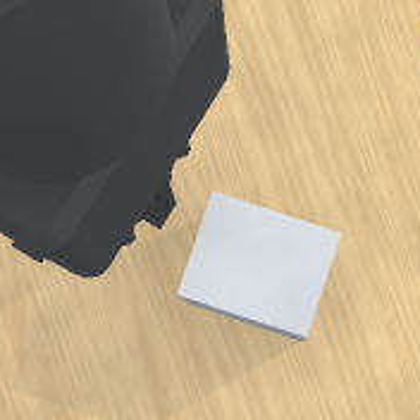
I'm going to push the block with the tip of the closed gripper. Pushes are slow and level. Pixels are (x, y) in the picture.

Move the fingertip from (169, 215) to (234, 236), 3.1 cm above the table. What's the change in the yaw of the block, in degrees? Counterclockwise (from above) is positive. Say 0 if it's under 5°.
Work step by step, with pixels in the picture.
In the picture, it goes mostly right.
The center of mass is at (259, 270).
The push's line passes above the center of mass.
Pushing right, above the center of mass, turns it clockwise.
Answer: -16
